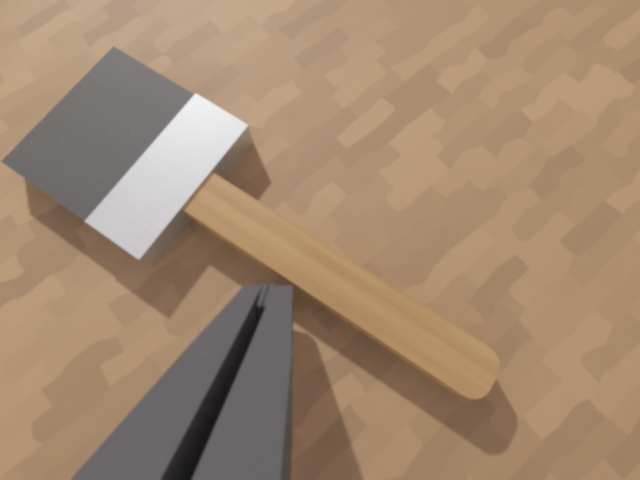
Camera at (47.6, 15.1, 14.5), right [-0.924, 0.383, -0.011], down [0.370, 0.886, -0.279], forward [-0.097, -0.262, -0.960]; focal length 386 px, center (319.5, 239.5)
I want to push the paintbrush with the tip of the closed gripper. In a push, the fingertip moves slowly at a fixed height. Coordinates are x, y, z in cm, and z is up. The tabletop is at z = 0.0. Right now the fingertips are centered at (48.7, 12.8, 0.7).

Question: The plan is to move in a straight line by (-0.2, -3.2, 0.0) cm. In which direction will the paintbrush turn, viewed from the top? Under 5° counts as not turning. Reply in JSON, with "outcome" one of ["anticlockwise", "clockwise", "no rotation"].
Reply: {"outcome": "anticlockwise"}

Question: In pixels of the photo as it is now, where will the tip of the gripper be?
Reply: (245, 219)

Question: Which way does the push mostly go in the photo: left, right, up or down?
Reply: up

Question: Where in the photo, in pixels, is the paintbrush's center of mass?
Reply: (199, 194)

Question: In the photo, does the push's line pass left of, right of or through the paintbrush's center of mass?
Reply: Right of it
